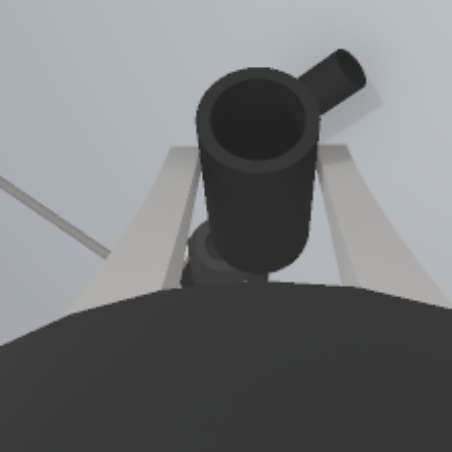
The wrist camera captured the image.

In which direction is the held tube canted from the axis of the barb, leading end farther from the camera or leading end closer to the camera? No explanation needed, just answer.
Closer

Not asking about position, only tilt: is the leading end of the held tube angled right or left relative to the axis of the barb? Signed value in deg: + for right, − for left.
1.9

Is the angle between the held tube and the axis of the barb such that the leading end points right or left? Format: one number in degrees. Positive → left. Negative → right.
-1.9

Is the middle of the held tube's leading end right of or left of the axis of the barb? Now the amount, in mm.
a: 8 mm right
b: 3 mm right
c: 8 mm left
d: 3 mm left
a
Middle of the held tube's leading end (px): (259, 228)
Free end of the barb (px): (222, 244)
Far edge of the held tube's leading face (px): (260, 183)
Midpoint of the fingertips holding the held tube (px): (258, 154)
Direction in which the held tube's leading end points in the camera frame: [0.01, 0.51, 0.86]
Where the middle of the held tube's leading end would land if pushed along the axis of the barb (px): (258, 243)
